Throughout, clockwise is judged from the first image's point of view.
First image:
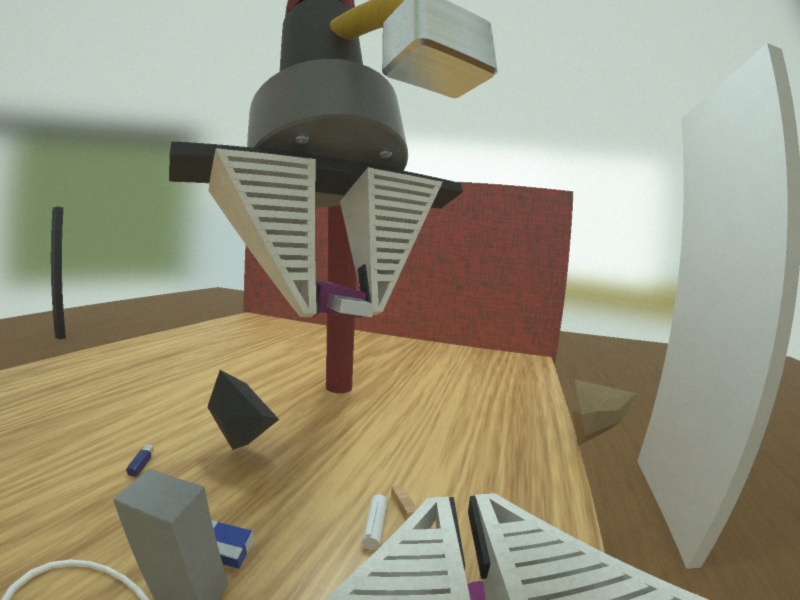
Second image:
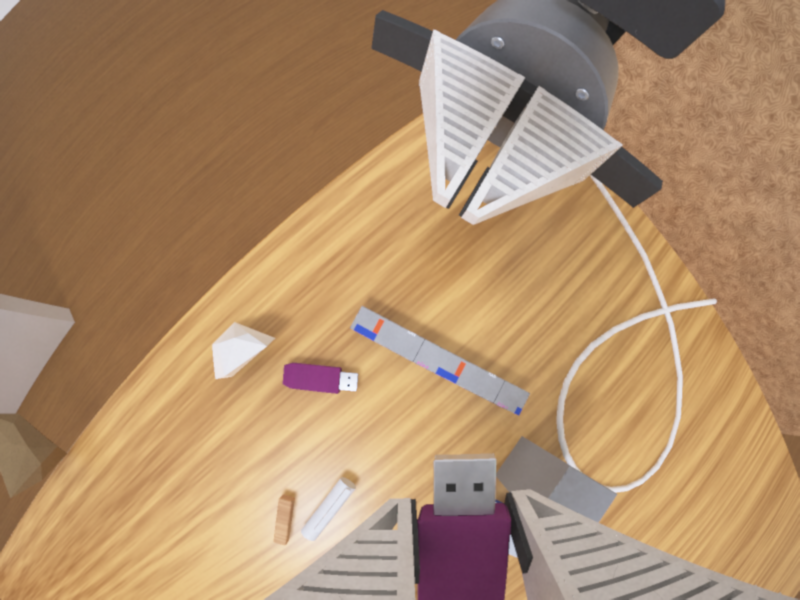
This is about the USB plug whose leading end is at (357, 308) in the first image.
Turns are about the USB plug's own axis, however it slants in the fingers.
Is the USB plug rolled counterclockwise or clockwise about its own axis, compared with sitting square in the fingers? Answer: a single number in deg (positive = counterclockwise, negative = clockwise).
-8.9
